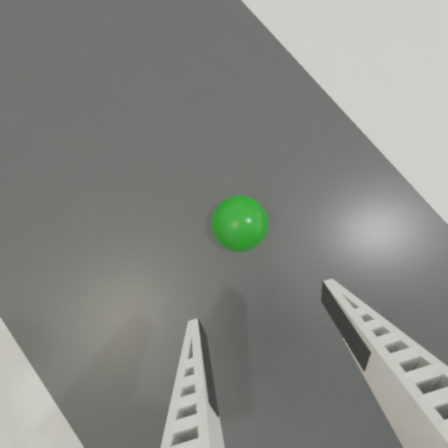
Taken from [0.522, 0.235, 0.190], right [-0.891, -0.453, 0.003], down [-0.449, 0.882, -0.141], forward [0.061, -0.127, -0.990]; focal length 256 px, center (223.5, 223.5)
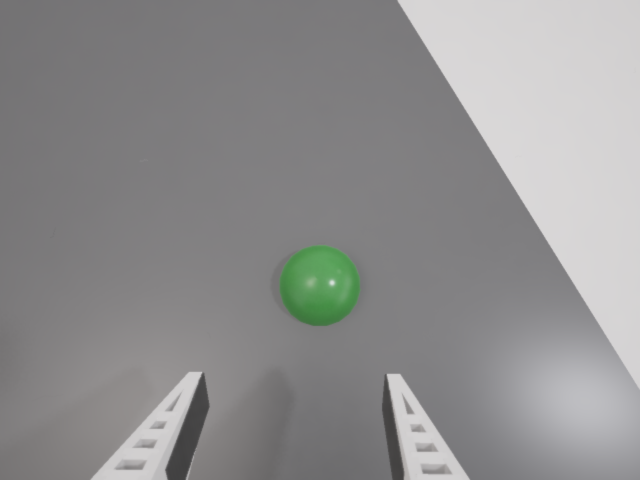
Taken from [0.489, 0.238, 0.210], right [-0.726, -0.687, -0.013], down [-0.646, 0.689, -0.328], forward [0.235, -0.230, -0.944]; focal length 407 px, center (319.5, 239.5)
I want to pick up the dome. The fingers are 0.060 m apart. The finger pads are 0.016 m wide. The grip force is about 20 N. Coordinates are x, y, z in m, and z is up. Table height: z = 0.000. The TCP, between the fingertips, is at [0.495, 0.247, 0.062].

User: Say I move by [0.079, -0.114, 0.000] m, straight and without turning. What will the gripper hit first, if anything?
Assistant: Nothing
